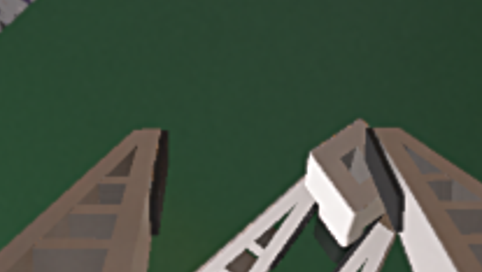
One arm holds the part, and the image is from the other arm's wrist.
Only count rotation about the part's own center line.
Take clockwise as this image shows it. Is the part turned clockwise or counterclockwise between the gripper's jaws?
Clockwise
